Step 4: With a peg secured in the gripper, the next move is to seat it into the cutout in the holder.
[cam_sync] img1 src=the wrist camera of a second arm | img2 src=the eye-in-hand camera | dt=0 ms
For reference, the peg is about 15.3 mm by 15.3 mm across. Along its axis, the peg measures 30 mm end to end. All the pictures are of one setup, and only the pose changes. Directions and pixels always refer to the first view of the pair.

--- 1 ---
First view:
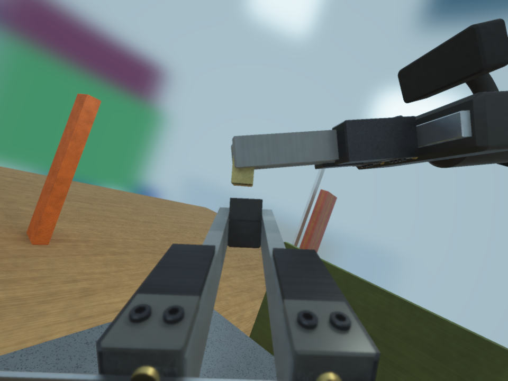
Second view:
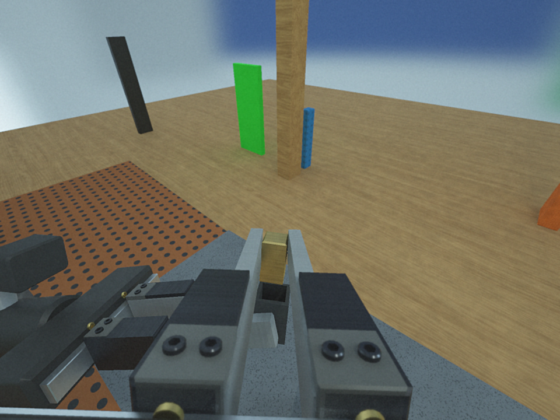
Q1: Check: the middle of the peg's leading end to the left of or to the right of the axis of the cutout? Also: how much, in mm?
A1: Left, 3.3 mm
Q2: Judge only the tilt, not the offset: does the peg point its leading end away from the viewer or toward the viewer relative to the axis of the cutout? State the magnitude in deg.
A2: Toward, 0.6 degrees

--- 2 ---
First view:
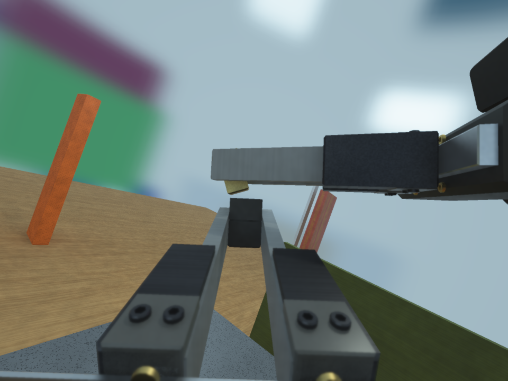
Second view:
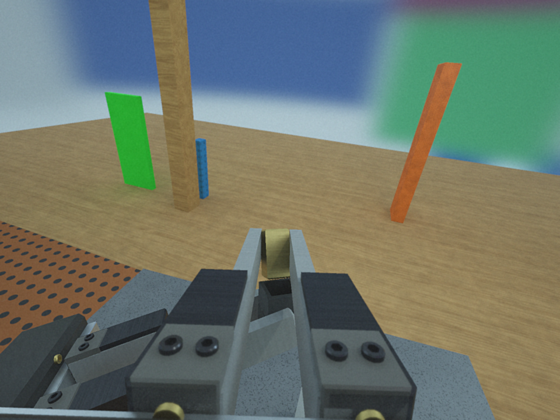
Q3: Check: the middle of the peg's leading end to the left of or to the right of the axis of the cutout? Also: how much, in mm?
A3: Left, 5.4 mm
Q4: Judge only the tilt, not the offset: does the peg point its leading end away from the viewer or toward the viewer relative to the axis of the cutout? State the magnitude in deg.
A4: Toward, 1.2 degrees

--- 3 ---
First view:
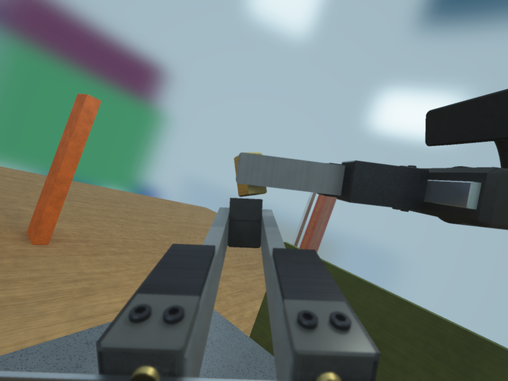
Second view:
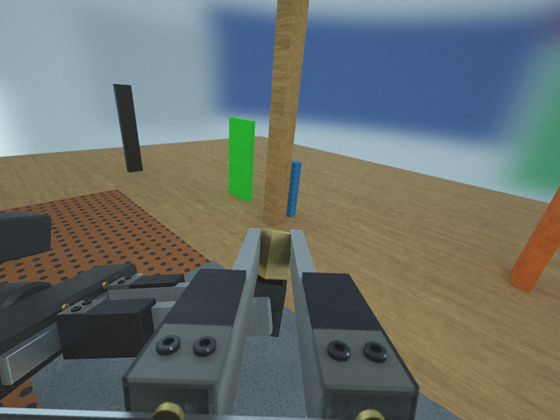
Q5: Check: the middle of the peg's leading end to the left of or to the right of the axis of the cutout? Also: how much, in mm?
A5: Right, 4.5 mm
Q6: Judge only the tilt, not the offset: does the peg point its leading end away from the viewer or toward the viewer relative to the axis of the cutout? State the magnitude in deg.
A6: Away, 0.3 degrees

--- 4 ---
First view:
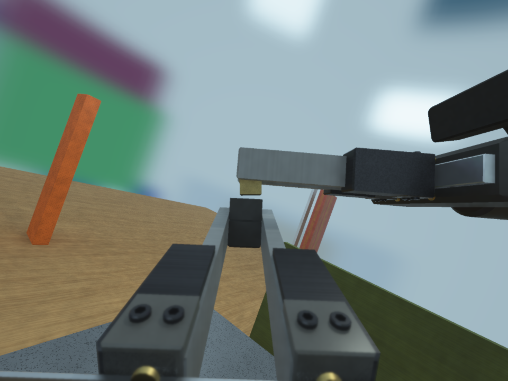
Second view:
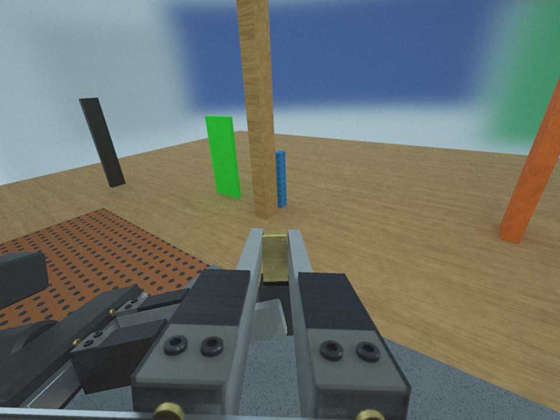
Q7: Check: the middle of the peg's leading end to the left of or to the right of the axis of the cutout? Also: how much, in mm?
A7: Right, 2.9 mm
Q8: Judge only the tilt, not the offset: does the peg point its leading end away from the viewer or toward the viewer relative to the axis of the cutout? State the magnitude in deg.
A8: Away, 2.2 degrees

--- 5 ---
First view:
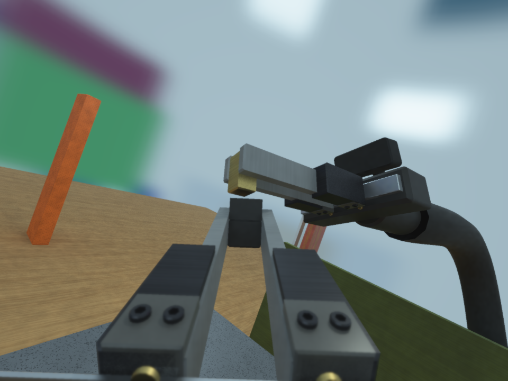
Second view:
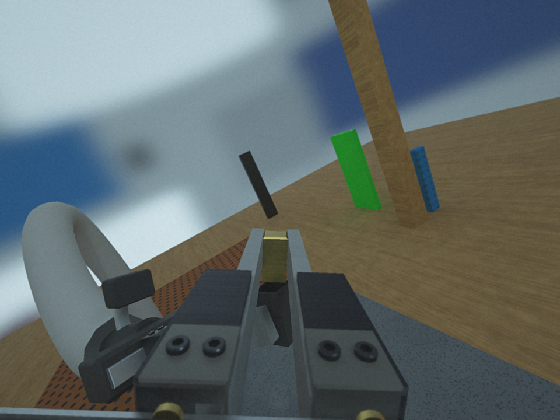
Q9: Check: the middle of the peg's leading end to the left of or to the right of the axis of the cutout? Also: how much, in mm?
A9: Left, 3.7 mm
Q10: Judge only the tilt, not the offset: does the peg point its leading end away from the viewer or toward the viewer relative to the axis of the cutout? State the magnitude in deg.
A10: Toward, 16.9 degrees
